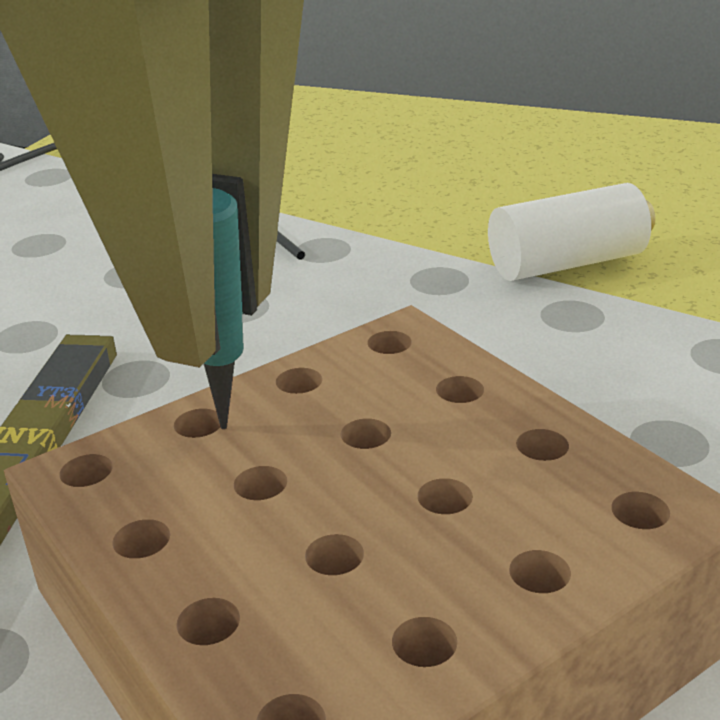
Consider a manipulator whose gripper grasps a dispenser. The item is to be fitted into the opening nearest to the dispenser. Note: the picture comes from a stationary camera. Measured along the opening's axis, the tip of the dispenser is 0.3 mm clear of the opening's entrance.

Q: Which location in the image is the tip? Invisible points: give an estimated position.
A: (223, 427)
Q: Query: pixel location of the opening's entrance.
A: (198, 422)
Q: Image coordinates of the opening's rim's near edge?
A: (200, 437)
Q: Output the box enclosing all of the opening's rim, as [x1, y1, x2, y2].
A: [173, 408, 223, 437]
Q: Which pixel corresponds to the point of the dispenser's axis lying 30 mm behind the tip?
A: (216, 323)
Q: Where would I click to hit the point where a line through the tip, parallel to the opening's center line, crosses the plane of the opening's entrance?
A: (224, 428)
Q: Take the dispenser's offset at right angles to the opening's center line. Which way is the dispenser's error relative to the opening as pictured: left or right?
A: Right
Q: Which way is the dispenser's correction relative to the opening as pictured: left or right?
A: Left
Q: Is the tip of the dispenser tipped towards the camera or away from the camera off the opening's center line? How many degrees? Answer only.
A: Away, 12°
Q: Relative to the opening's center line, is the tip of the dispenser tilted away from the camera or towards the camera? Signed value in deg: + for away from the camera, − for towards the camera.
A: 12
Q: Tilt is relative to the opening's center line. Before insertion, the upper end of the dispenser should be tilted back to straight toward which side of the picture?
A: Left
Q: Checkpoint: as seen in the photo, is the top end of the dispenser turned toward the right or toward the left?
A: right
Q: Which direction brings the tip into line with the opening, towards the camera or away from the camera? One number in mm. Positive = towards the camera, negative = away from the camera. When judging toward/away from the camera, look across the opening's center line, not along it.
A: -3.5
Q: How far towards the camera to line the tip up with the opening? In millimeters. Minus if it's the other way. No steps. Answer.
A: -3.5
